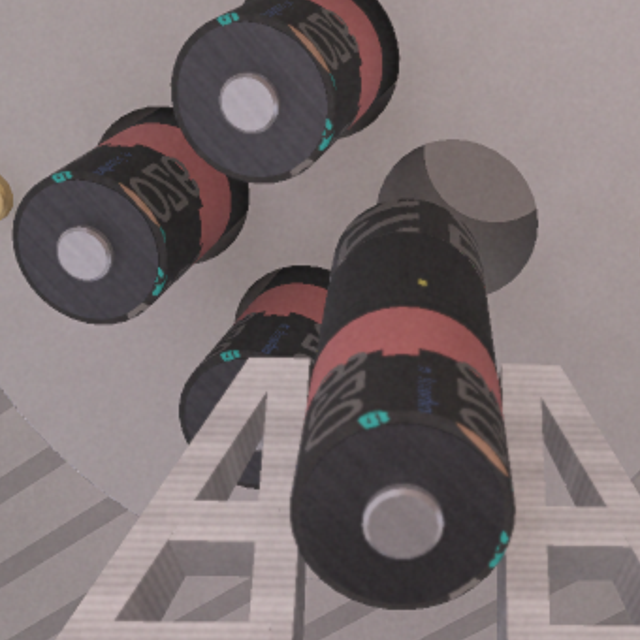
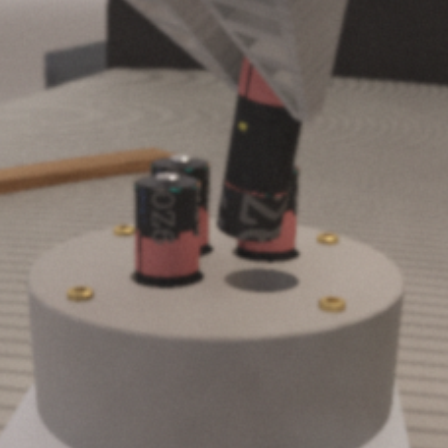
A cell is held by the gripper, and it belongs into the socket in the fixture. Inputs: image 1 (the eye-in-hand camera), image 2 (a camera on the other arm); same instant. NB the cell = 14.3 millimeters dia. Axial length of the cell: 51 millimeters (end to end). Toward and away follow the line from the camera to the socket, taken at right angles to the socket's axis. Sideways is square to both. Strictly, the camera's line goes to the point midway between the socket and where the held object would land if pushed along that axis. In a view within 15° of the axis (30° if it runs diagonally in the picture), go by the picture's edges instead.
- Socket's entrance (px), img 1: (456, 221)
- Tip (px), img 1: (407, 270)
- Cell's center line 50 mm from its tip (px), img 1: (403, 516)
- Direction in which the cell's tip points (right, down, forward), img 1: [-0.07, -0.43, 0.90]
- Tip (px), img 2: (248, 230)
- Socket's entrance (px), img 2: (261, 280)
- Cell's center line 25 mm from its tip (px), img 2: (267, 121)
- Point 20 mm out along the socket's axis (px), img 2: (264, 192)
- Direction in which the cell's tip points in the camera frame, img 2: [-0.18, 0.83, 0.53]
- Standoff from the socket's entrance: 0.0112 m
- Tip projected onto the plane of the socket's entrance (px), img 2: (246, 278)
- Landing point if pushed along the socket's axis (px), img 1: (428, 236)

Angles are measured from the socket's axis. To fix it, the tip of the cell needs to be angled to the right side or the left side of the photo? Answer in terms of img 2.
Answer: It needs to be angled to the right side.

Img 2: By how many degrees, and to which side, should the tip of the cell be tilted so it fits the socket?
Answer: 8° to the right

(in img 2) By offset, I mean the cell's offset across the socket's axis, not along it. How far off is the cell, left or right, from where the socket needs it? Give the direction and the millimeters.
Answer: 3.4 mm left

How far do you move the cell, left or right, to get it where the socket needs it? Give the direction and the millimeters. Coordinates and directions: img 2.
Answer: 3.4 mm right

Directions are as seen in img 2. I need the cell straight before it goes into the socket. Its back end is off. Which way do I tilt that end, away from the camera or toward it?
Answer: Away from the camera.

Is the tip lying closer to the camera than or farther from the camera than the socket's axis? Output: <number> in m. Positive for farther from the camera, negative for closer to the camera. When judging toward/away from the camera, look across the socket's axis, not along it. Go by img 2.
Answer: +0.0008

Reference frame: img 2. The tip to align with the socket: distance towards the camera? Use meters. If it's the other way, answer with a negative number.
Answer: +0.0008

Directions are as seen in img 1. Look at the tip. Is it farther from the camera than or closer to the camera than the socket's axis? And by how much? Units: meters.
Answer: Farther, 0.0030 m

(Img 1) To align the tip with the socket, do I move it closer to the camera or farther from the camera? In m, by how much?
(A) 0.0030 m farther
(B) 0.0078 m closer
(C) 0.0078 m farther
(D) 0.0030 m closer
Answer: D
